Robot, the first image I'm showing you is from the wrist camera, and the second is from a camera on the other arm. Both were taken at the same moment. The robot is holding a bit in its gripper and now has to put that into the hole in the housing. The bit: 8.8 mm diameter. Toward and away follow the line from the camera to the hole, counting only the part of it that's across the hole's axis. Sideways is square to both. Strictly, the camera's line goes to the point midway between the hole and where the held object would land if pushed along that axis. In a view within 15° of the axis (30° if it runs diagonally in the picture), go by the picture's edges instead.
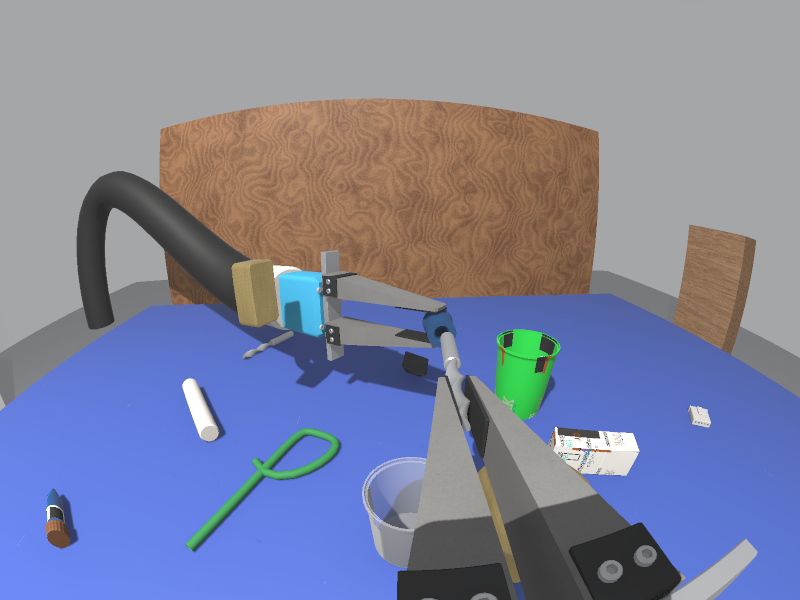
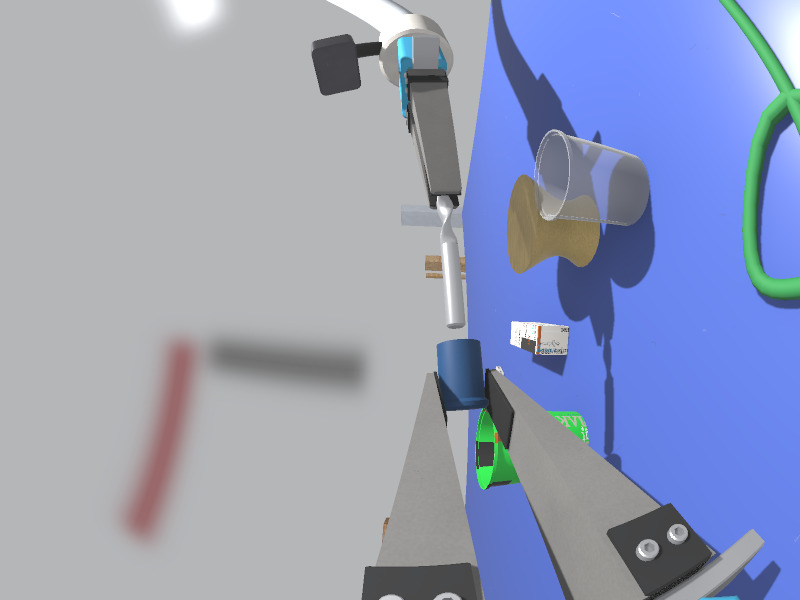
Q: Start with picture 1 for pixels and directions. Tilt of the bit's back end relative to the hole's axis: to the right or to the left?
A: Left
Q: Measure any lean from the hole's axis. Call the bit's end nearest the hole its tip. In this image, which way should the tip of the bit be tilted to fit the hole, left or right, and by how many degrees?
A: Left, 4 degrees
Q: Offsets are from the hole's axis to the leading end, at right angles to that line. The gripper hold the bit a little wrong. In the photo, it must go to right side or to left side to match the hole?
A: Left side
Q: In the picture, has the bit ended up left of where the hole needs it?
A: No
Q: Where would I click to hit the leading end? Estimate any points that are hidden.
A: x=447, y=338
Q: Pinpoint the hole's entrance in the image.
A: x=442, y=333
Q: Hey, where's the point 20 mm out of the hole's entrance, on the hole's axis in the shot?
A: x=446, y=344
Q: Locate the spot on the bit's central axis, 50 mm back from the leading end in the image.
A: x=453, y=372
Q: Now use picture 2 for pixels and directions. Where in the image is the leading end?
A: x=456, y=327
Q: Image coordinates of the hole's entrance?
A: x=458, y=344
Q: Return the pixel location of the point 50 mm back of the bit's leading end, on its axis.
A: x=447, y=229
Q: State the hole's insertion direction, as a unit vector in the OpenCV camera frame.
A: [0.02, 0.93, -0.37]
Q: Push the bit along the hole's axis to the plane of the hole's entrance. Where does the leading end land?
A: x=457, y=345
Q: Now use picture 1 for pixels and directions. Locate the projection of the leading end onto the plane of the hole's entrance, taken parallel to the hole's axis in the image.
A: x=445, y=333
